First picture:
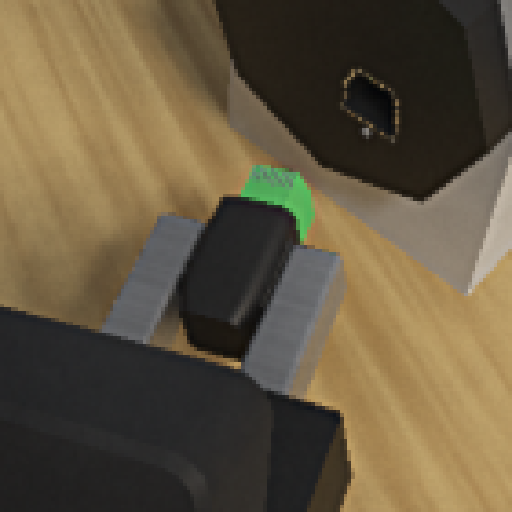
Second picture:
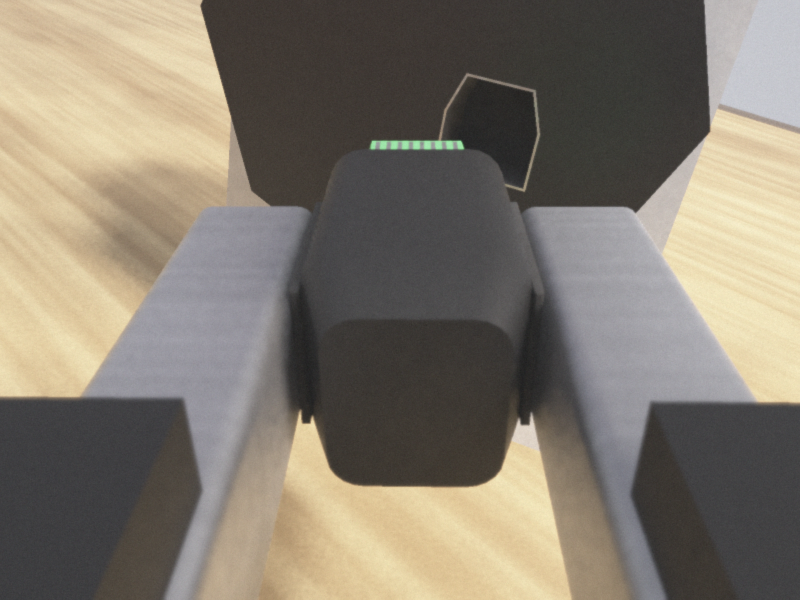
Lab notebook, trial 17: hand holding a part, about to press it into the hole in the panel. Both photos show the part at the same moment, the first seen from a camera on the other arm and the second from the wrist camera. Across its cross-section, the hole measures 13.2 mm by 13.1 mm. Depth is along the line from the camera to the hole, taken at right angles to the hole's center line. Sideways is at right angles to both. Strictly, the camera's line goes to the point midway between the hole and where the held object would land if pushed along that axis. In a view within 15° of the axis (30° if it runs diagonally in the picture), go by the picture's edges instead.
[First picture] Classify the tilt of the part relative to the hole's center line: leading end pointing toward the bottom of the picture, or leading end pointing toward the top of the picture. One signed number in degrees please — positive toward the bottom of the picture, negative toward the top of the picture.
-20
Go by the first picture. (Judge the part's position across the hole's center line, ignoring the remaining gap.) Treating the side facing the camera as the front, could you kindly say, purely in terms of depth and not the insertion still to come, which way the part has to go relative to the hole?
Toward the front
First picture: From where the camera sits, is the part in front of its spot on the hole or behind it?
behind
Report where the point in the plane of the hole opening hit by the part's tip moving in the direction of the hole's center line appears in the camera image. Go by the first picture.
(370, 108)
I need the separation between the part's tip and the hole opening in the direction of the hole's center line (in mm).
28.3
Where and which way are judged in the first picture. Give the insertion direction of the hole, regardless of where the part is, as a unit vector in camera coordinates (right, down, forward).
[0.68, -0.55, 0.48]
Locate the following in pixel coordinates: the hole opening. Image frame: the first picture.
(371, 103)
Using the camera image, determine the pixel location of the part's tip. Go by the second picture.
(416, 198)
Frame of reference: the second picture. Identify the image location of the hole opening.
(489, 131)
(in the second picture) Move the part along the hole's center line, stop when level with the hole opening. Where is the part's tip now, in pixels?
(486, 143)
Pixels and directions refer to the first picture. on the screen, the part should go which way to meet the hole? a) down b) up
b
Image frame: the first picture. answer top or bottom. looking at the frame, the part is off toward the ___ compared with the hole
bottom
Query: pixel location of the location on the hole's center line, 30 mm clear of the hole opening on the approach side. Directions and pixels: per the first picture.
(275, 188)
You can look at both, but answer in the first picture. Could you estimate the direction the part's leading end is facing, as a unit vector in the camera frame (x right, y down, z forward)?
[0.38, -0.73, 0.58]
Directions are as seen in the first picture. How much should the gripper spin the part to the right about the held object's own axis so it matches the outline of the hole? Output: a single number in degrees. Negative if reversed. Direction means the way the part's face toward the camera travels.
10
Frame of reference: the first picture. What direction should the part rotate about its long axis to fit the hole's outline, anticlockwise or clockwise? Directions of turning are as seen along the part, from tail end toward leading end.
clockwise
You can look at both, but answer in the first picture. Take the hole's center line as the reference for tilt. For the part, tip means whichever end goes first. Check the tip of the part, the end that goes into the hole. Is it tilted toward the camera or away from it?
Away from it
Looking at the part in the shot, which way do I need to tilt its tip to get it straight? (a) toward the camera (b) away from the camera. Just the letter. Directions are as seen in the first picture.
a
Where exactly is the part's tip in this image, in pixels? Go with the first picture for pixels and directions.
(280, 188)
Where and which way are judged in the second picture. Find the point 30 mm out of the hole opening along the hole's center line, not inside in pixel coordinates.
(413, 187)
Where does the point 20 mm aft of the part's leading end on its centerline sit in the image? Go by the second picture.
(415, 293)
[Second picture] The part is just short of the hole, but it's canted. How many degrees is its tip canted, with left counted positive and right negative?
+20°
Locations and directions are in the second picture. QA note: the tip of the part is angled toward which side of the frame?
Left
